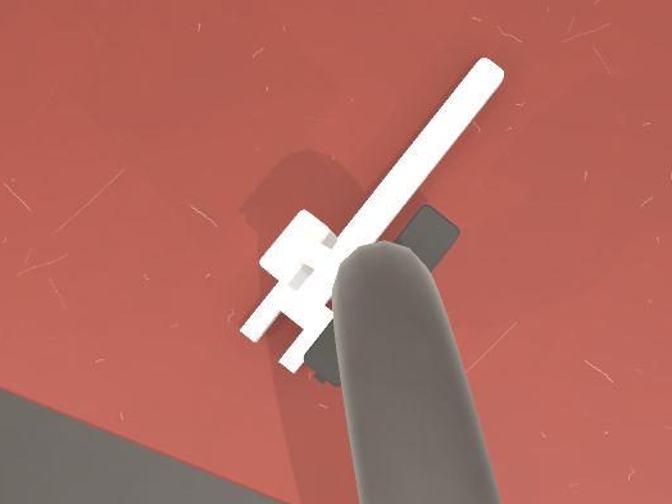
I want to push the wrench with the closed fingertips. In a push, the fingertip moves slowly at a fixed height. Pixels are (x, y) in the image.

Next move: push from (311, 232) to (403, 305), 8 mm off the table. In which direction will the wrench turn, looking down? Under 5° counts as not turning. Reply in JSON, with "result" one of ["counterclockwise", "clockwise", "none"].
{"result": "counterclockwise"}
